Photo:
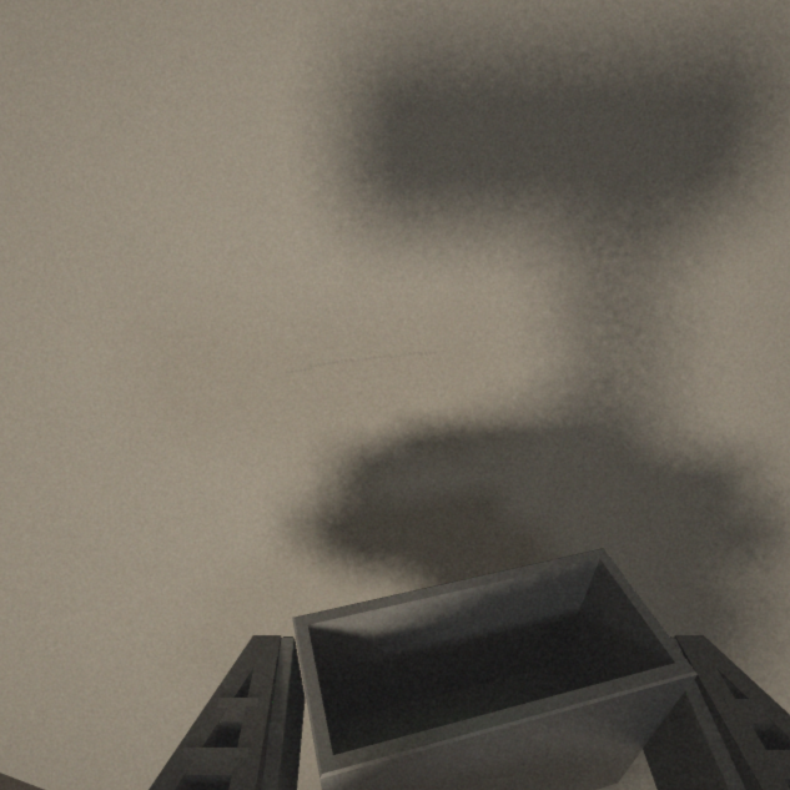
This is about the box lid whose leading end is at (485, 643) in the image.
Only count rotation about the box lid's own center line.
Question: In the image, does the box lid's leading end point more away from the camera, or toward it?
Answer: Toward
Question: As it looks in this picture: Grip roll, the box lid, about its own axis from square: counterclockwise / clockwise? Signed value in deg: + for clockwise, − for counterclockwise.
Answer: -15
